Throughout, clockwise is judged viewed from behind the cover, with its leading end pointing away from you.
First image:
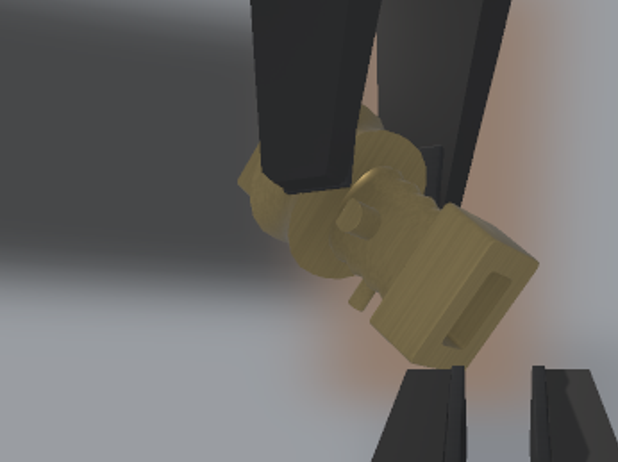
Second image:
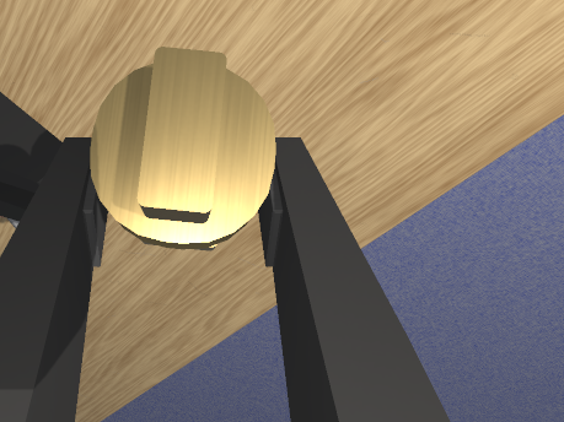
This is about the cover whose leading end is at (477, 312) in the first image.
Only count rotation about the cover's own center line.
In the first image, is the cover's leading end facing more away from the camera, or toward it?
Toward

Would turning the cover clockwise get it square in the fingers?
No
